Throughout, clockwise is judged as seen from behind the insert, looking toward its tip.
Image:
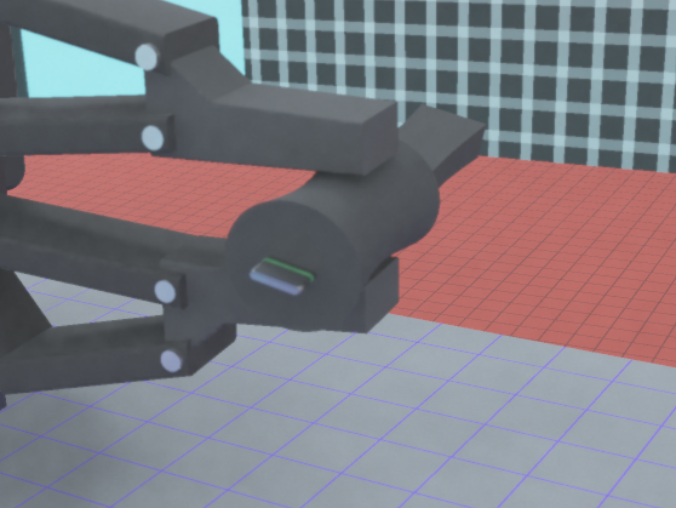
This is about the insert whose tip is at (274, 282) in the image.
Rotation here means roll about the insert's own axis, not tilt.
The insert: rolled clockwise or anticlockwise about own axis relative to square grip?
Anticlockwise
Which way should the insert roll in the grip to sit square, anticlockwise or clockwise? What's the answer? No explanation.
Clockwise
